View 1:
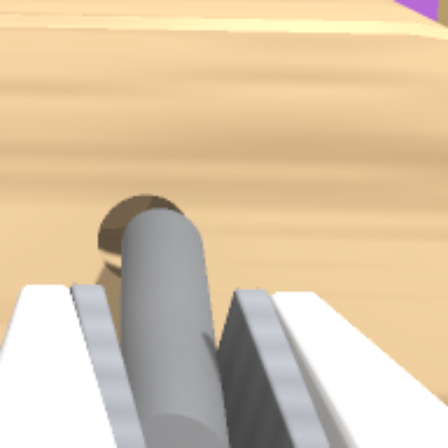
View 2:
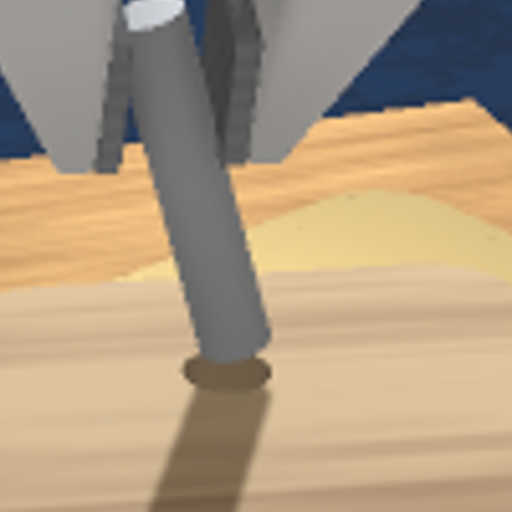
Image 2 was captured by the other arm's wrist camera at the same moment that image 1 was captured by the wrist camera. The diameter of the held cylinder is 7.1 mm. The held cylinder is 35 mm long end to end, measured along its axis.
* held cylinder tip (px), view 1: (162, 246)
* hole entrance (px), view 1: (144, 239)
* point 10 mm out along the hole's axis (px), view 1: (176, 288)
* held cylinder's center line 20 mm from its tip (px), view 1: (167, 351)
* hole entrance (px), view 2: (227, 370)
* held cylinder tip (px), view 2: (235, 342)
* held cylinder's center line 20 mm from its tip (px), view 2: (186, 160)
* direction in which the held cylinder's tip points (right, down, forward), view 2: [0.25, 0.86, 0.44]
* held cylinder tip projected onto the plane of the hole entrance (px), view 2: (234, 367)
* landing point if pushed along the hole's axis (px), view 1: (153, 233)
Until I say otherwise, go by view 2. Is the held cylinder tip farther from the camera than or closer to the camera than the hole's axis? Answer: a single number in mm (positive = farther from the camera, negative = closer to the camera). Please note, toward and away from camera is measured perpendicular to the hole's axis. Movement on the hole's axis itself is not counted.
0.7
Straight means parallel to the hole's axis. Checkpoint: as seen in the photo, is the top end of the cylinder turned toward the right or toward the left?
left
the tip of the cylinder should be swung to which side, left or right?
left
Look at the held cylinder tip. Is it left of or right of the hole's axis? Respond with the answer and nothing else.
right
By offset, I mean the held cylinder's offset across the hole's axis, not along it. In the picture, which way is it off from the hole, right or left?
right
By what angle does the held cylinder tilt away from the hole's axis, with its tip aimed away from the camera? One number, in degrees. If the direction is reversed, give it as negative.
3
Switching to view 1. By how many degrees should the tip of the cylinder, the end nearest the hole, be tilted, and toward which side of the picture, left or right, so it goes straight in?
15° to the left
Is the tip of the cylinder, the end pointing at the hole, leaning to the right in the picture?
Yes
